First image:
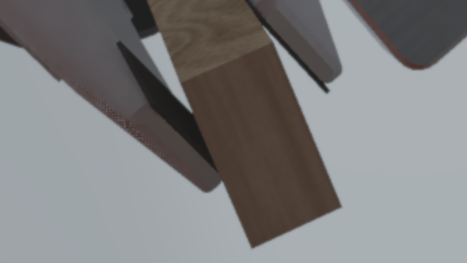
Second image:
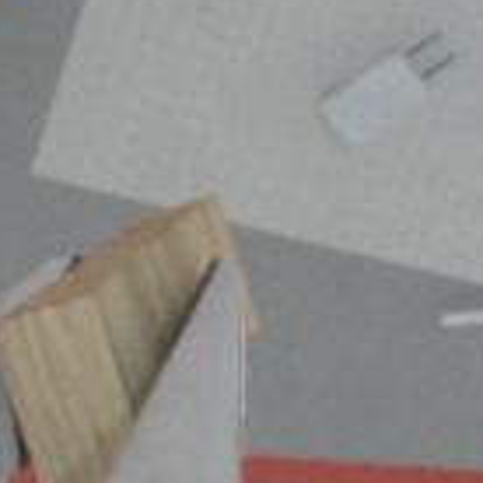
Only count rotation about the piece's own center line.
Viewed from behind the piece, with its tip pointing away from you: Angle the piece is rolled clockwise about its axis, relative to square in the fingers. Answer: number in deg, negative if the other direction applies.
-18.9

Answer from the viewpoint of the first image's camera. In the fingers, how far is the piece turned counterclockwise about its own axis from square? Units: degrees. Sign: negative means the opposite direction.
-18.9

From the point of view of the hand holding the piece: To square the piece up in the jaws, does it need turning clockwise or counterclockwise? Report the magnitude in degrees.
Clockwise, 18.9°
